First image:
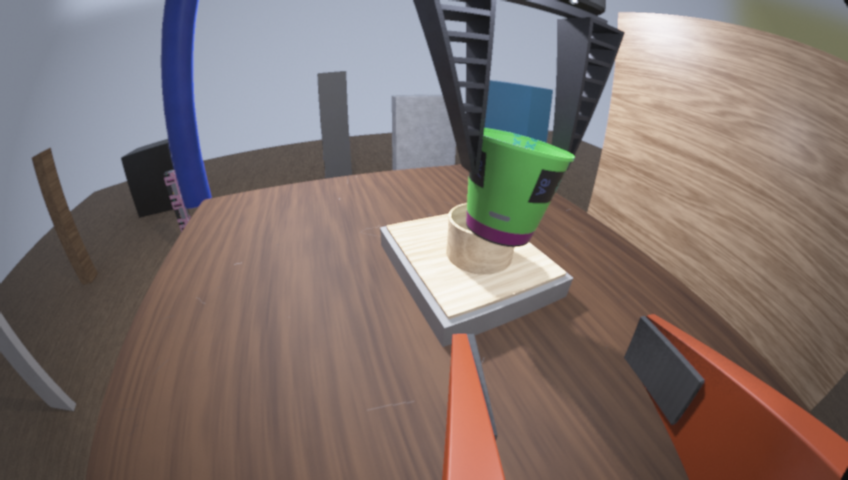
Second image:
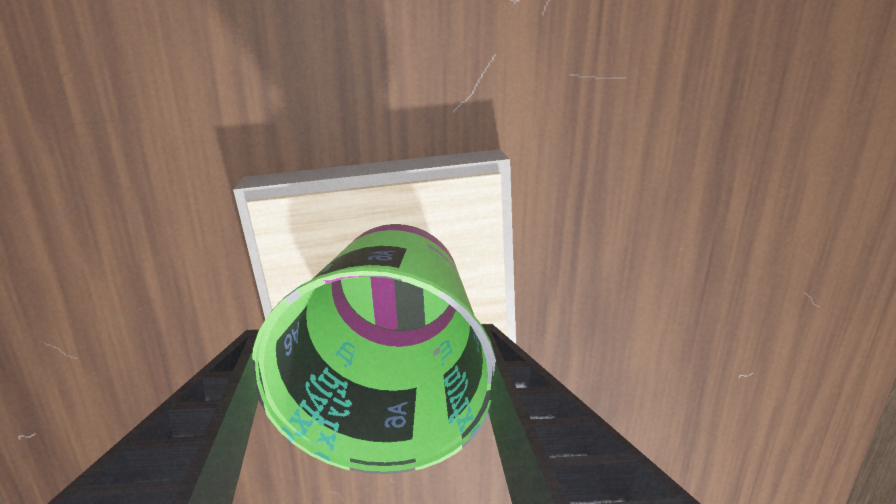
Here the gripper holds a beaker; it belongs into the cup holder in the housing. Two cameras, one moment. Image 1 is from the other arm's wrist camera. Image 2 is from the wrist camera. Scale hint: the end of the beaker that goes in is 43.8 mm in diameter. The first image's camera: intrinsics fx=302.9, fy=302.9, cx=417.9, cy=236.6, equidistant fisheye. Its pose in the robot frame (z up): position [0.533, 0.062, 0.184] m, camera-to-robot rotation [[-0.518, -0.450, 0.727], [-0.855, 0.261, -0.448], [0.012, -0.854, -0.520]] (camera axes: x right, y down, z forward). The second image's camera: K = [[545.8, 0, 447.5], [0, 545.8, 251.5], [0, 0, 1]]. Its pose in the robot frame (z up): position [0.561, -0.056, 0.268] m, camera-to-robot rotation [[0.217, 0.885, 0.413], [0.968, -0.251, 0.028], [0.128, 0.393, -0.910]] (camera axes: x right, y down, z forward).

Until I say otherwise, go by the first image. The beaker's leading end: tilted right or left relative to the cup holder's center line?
Left

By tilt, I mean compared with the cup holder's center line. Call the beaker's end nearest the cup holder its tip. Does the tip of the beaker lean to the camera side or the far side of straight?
It leans to the camera side, by 5°.

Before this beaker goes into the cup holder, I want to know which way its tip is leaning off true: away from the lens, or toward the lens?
Toward the lens

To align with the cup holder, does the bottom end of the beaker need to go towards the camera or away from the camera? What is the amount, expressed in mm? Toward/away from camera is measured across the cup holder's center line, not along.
Away, 22.7 mm

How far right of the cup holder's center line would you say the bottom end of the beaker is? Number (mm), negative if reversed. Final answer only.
+10.8
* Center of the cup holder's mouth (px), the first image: (484, 217)
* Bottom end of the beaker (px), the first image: (498, 230)
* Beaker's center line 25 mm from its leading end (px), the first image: (508, 194)
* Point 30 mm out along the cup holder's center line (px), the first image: (489, 178)
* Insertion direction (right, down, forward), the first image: [-0.01, 0.85, 0.52]
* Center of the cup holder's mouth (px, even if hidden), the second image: (390, 333)
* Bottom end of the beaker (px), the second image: (398, 279)
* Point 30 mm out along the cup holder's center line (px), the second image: (392, 379)
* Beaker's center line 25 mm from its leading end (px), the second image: (390, 314)
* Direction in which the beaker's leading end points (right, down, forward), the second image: [0.02, -0.40, 0.91]
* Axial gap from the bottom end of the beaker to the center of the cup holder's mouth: 3.8 mm
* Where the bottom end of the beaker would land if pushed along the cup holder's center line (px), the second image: (397, 275)
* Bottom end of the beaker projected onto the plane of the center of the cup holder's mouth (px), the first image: (497, 235)

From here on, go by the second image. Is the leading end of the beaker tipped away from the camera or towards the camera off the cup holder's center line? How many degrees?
0 deg
